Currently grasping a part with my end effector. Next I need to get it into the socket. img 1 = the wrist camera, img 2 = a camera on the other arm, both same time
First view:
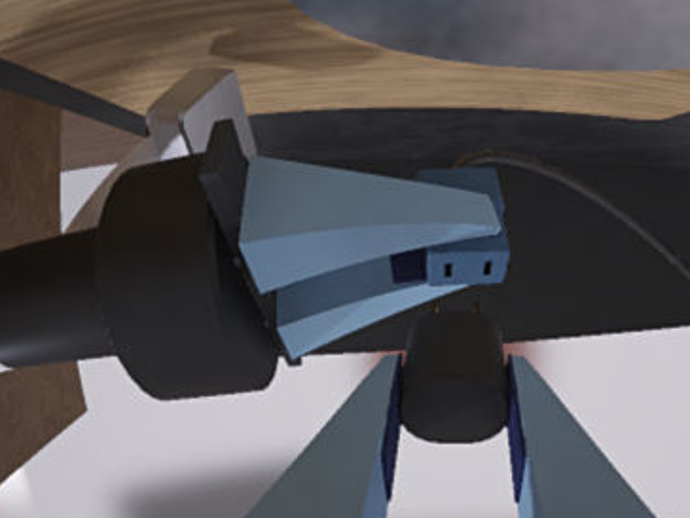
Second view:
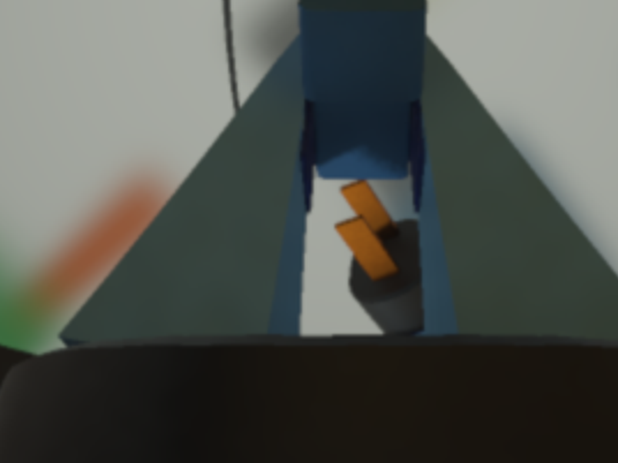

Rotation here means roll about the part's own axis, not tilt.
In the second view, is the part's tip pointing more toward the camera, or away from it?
Toward

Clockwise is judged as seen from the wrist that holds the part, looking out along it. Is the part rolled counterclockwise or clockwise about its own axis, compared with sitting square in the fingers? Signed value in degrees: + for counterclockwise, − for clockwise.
0
